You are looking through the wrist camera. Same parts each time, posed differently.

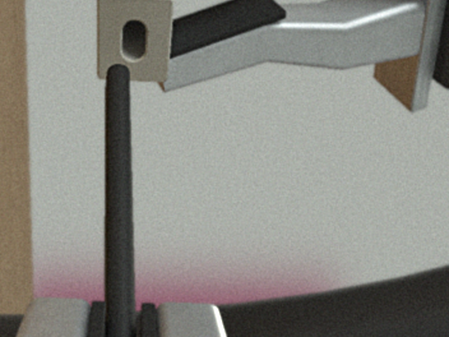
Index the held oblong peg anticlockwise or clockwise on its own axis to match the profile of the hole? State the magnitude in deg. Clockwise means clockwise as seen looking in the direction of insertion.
Anticlockwise, 5°
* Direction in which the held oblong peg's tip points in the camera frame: [-0.02, -0.82, 0.57]

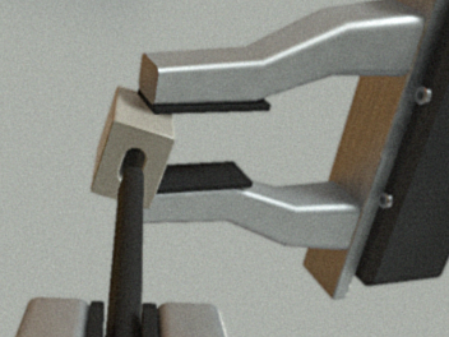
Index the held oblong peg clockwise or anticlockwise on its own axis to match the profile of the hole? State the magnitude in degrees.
0°
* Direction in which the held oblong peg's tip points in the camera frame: [0.02, -0.48, 0.88]

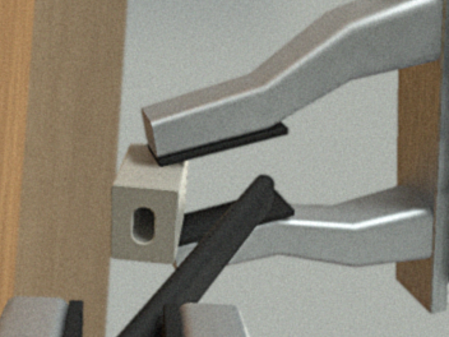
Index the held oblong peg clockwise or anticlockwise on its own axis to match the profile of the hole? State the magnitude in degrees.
Anticlockwise, 1°
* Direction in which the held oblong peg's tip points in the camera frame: [0.47, -0.44, 0.76]

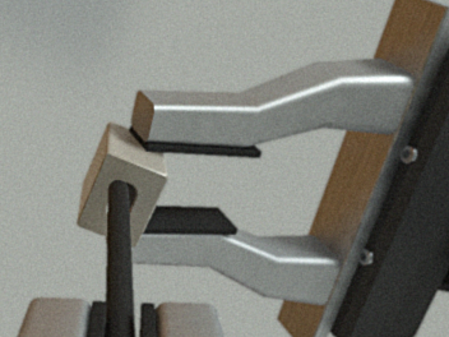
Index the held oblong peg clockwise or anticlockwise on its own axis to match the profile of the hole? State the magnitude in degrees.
Clockwise, 26°
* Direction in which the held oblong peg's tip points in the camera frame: [-0.02, -0.43, 0.90]

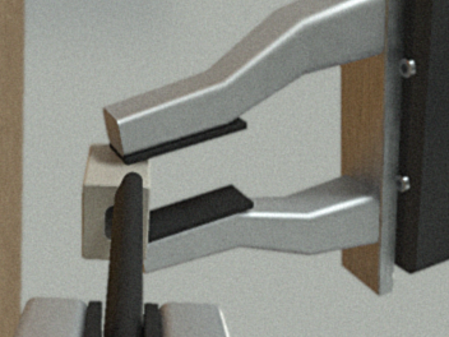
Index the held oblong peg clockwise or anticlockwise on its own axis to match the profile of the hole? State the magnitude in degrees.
Anticlockwise, 24°
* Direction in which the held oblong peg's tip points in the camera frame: [0.02, -0.46, 0.89]

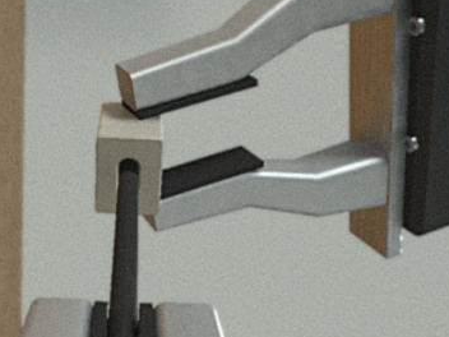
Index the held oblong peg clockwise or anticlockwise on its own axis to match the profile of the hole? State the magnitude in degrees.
0°
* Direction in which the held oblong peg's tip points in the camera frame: [0.01, -0.46, 0.89]

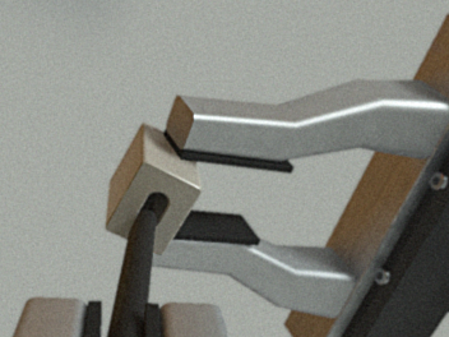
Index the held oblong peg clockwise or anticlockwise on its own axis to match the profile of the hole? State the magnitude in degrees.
Clockwise, 3°
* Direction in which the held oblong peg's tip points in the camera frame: [0.06, -0.31, 0.95]
